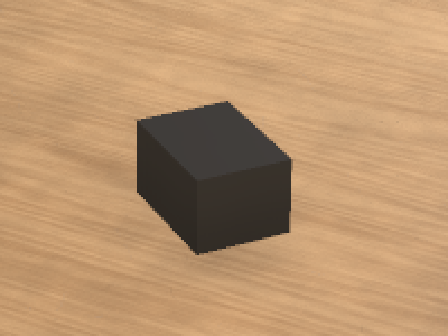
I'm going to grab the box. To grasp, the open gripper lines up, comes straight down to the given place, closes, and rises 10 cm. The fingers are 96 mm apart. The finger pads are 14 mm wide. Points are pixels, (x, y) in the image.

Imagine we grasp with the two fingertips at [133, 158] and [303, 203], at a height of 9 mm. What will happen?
It slips out as the fingers close.
